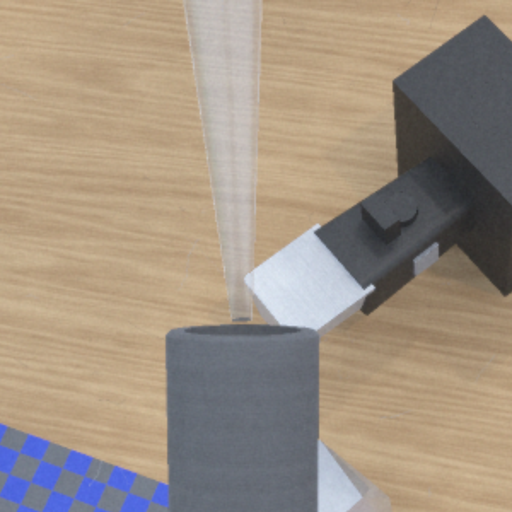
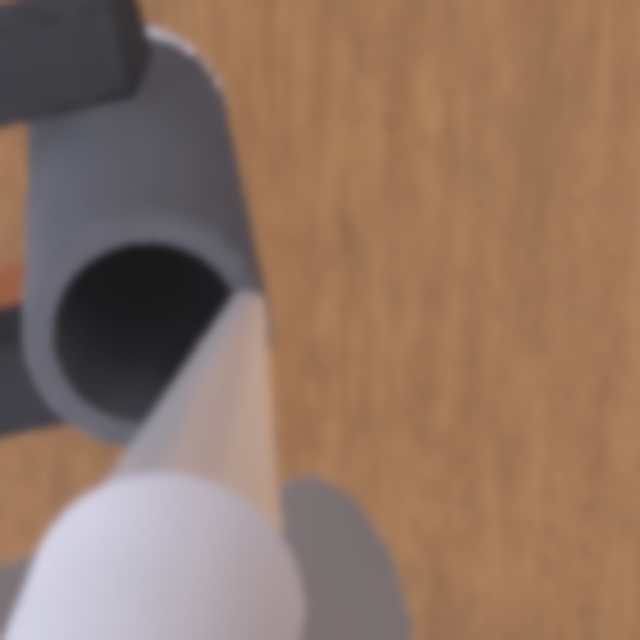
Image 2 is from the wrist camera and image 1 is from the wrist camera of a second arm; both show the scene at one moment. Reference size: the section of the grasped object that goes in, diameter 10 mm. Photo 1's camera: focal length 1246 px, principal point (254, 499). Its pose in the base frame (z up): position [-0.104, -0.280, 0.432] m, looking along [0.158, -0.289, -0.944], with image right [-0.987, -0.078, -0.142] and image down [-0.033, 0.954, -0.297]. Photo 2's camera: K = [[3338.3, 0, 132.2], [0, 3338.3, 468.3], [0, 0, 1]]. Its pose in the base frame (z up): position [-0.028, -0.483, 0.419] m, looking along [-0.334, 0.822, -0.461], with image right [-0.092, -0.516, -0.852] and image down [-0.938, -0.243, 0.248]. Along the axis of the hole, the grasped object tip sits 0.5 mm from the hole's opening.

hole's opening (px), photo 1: (242, 330)
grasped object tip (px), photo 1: (241, 319)
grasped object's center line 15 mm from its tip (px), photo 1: (232, 157)
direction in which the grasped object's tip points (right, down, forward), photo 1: [0.06, 0.94, 0.33]
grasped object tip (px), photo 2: (247, 308)
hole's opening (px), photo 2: (147, 333)
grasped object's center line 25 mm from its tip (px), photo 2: (210, 444)
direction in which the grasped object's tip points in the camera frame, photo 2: [0.11, -0.31, 0.94]
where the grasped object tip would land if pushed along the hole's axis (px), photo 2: (247, 305)
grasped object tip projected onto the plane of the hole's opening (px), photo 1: (241, 325)

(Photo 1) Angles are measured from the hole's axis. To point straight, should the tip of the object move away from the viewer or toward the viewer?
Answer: toward

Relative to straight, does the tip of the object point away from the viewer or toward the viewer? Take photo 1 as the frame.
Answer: away

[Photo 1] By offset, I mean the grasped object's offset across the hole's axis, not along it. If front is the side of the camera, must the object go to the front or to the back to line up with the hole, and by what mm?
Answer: To the front, 6 mm.

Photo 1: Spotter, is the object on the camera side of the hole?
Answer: No

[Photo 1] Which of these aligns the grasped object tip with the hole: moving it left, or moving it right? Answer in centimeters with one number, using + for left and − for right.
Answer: 0.0

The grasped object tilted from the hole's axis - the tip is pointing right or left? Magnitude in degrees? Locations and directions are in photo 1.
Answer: right, 3°

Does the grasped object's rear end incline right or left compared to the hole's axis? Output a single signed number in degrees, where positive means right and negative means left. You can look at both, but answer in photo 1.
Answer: -3

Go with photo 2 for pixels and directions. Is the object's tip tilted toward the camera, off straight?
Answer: No.

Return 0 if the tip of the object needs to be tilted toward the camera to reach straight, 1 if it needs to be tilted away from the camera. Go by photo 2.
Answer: 0
